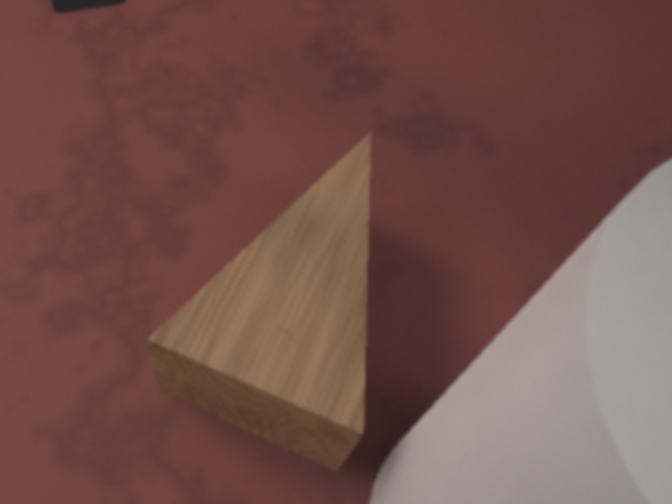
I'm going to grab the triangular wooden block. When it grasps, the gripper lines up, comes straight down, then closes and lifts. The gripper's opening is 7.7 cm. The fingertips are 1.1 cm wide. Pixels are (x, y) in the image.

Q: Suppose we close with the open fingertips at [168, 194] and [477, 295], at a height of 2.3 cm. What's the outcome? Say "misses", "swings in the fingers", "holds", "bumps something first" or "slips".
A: holds
